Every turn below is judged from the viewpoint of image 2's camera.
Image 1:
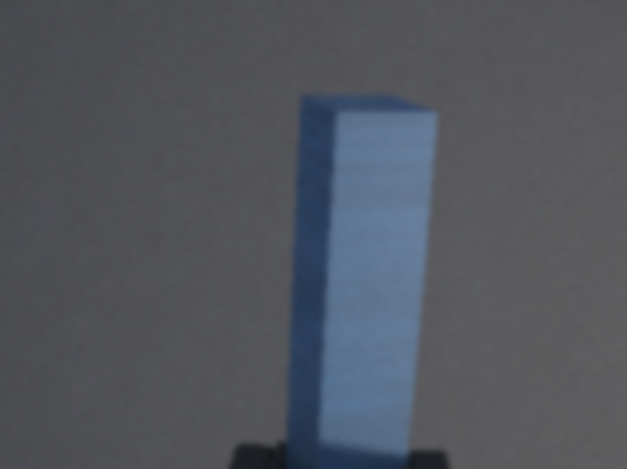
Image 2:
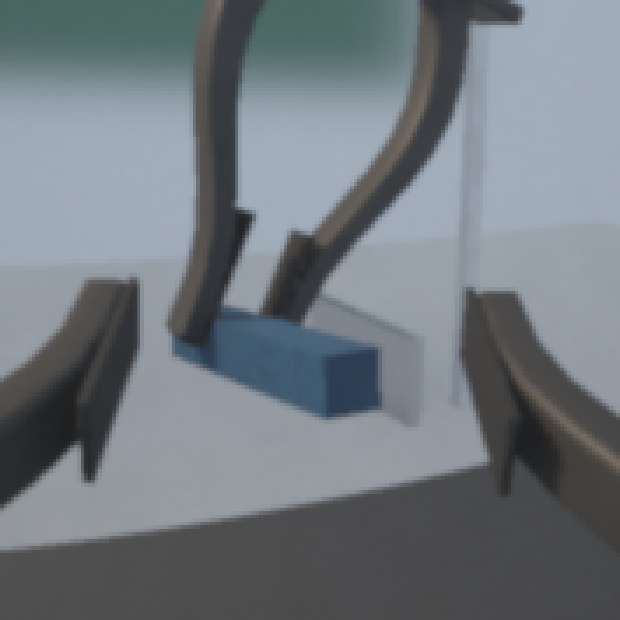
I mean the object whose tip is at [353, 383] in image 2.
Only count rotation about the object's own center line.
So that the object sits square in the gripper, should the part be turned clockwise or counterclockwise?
clockwise
